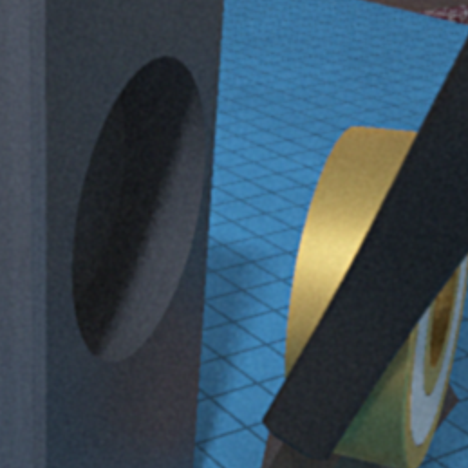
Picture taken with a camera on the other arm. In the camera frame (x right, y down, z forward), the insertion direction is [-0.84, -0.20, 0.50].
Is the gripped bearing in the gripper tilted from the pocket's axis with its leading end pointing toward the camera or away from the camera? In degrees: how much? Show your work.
If it were straight, the gripped bearing would be seen about 78° from end-on
It's seen about 78° from end-on
Its back end leans 78 - 78 = 0°
Answer: 0°
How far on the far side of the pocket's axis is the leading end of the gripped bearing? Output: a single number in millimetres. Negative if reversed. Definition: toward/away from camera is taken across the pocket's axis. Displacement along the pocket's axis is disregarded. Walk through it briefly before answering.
Leading end at (334, 286), pocket at (145, 211)
Gap along the axis ≈ 28.3 mm
Pushed straight in, it lands at (153, 246)
Its miss has a component of 15.0 px away from the camera
Scale that way ≈ 2.41 px/mm
Offset = 15.0 / 2.41 = 6.2 mm
Answer: 6.2
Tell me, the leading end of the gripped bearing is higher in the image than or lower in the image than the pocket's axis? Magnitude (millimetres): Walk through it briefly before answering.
Leading end at (334, 286), pocket at (145, 211)
Gap along the axis ≈ 28.3 mm
Pushed straight in, it lands at (153, 246)
Its miss has a component of 32.2 px down in the image
Scale that way ≈ 6.47 px/mm
Offset = 32.2 / 6.47 = 5.0 mm
Answer: Lower, 5.0 mm
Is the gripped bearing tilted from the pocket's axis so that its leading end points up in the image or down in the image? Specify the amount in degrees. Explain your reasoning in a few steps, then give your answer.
Leading end at (334, 286)
10 mm back along its center line: (406, 298)
If it were straight, that would be at (406, 302)
The difference has a component of 3.9 px up in the image
At about 7.18 px/mm, that's 3.9 / 7.18 = 0.5 mm
Its back end leans asin(0.5 / 10) = 3° that way, so its leading end points down in the image
Answer: Down, 3°
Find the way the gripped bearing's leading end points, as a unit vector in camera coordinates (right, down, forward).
[-0.85, -0.15, 0.50]
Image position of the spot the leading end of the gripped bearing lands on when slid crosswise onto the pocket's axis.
(332, 250)
